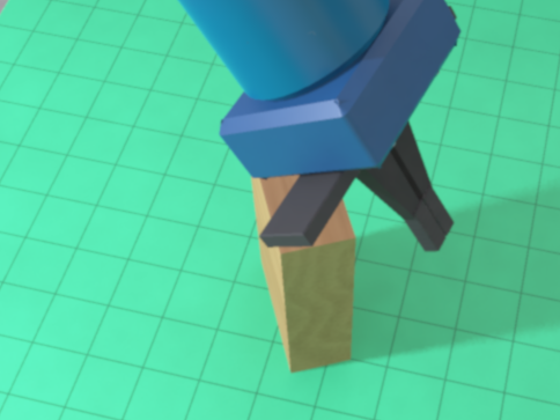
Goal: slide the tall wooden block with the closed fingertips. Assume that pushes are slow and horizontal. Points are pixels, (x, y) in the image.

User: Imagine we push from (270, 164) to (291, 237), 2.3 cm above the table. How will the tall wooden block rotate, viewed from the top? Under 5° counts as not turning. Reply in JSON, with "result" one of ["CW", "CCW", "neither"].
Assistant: {"result": "neither"}
